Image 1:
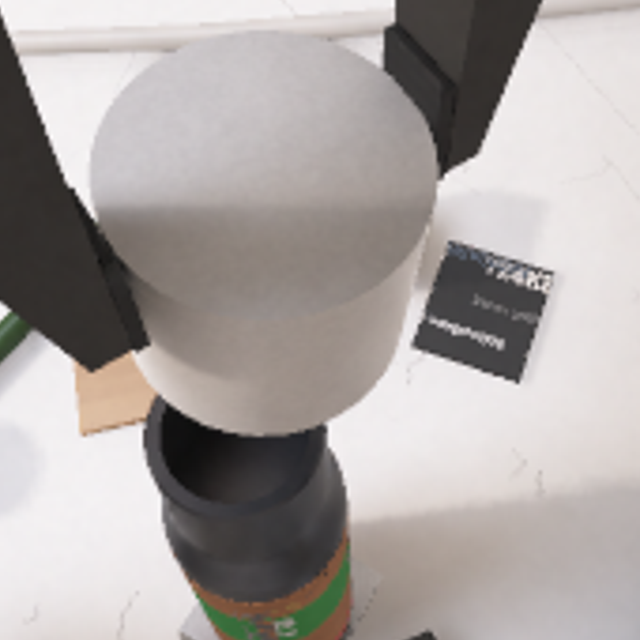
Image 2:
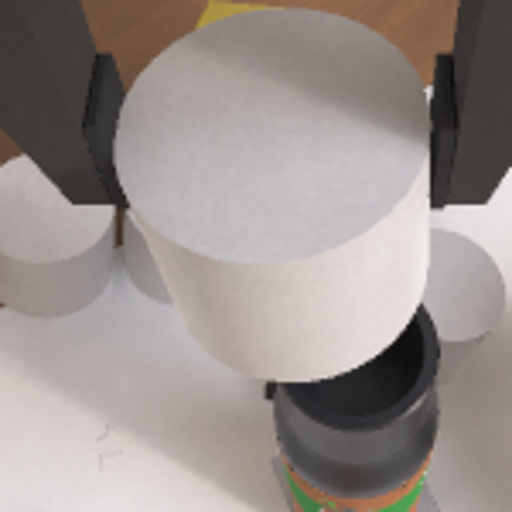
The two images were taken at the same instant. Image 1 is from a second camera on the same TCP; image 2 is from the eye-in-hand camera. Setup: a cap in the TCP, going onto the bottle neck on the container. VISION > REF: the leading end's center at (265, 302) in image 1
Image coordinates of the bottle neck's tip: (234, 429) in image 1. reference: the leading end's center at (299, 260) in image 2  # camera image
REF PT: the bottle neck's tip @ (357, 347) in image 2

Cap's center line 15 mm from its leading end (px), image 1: (265, 235)
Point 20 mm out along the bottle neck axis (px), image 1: (217, 365)
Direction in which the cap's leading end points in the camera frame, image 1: [-0.07, 0.54, 0.84]
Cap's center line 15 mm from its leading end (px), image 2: (286, 194)
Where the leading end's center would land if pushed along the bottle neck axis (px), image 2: (308, 344)
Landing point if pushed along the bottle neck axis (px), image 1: (282, 404)
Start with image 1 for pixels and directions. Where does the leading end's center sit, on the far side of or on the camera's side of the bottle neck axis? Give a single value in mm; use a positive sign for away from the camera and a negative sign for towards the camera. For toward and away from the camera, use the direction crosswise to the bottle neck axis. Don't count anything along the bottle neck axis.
2
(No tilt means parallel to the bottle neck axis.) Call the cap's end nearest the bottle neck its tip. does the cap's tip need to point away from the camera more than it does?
no
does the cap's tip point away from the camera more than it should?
yes
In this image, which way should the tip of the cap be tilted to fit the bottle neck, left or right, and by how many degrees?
Right, 4 degrees
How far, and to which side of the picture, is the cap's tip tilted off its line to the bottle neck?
4° to the left
